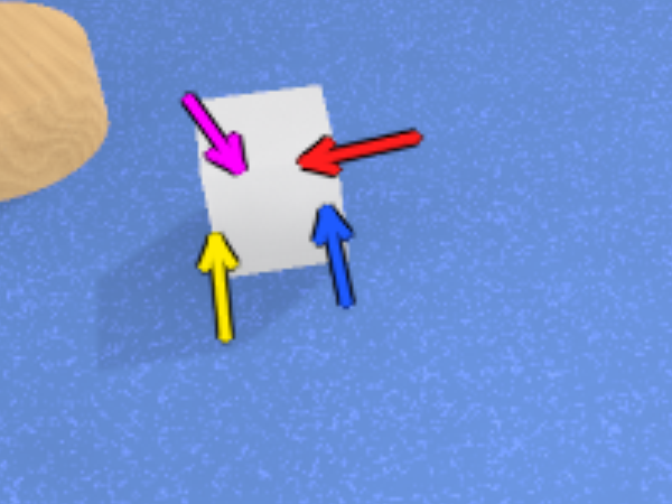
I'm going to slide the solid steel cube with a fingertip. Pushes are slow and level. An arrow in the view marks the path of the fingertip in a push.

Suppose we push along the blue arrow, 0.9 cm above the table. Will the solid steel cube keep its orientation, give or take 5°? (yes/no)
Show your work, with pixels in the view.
The push goes from (346, 302) to (326, 211).
In the view, it goes mostly up.
The center of mass is at (271, 180). Projected to the push's height, it's at (275, 203).
The push's line passes right of the center of mass.
Pushing up, right of the center of mass, turns it counterclockwise.
Answer: no
